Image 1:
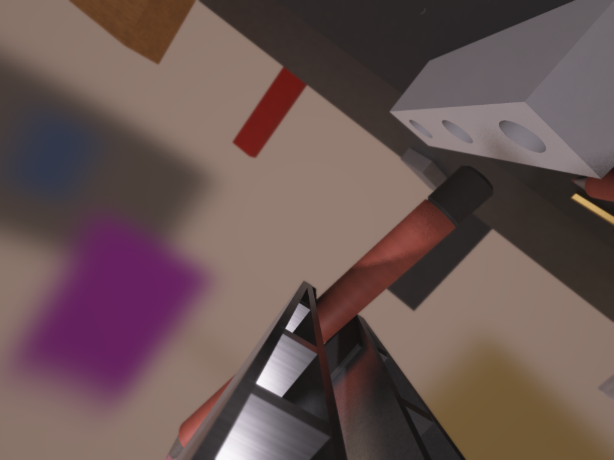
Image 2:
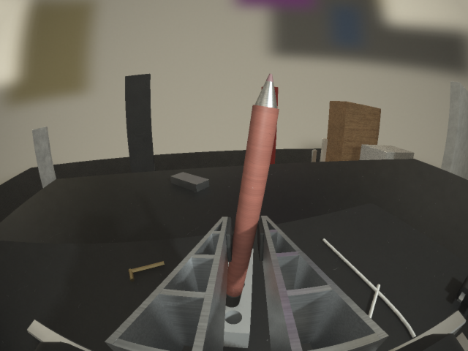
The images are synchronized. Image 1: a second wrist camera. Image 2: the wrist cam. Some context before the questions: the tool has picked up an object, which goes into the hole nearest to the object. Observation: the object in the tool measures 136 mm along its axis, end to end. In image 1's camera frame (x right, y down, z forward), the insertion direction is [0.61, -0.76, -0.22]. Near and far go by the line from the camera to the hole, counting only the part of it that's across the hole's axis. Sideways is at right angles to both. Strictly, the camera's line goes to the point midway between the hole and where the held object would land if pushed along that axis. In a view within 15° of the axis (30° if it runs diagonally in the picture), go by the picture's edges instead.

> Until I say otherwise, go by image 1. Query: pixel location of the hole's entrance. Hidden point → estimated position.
[521, 136]
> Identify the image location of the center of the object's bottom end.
[479, 177]
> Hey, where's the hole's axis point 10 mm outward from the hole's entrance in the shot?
[491, 169]
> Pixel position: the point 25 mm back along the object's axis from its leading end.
[408, 241]
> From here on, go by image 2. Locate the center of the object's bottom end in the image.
[231, 301]
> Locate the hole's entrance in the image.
[233, 317]
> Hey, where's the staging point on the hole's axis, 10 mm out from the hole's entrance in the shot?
[233, 309]
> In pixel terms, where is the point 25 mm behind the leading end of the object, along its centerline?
[235, 278]
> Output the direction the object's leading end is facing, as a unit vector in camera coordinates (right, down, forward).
[-0.13, 0.93, 0.33]
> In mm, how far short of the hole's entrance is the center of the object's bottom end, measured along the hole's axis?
12.1 mm
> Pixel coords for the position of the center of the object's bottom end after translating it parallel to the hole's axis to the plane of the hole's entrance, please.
[231, 311]
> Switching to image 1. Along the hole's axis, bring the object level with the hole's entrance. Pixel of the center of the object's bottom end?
[513, 140]
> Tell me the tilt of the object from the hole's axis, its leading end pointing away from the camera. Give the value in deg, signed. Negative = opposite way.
3
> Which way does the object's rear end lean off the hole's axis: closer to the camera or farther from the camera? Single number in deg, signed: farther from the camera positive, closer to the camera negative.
-3
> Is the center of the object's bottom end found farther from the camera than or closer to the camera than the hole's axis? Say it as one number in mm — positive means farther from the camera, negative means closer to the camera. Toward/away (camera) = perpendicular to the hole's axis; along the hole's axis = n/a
5.6
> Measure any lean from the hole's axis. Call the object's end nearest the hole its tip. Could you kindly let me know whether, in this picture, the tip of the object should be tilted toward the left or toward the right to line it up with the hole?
The tip should be tilted toward the left.
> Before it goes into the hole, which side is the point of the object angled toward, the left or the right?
It's angled toward the right.
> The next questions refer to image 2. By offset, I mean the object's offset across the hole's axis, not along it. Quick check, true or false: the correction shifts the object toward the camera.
True
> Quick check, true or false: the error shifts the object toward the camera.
False
